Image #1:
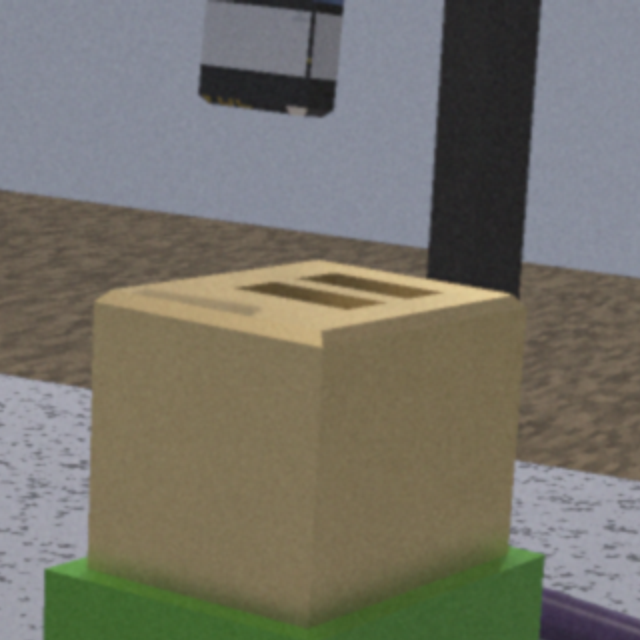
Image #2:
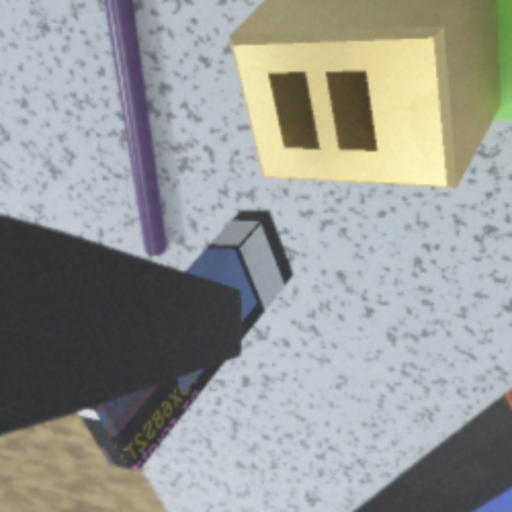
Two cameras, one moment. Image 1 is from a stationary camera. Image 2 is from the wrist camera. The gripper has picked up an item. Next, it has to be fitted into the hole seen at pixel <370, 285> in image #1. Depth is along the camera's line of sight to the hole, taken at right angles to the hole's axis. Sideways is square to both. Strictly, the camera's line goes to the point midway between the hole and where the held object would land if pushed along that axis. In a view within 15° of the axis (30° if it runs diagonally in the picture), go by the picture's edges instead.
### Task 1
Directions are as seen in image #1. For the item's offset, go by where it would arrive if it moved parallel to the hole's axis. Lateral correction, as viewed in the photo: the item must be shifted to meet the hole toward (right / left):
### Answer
Right

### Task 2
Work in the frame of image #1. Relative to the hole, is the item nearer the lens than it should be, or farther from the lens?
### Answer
Farther

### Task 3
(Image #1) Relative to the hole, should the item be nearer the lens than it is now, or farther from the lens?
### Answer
Nearer

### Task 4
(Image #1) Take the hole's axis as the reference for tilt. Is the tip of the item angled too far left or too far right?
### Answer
Too far left

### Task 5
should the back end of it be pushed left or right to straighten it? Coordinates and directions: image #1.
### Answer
left

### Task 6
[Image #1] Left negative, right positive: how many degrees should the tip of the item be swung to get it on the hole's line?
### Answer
2°

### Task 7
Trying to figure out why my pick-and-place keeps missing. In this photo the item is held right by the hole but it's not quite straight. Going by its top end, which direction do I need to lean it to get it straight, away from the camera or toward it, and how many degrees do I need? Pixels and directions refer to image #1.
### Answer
Toward the camera, 4°

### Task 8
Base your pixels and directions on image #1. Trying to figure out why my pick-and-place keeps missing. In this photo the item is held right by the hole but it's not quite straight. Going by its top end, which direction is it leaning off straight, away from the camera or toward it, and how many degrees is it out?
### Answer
Away from the camera, 4°
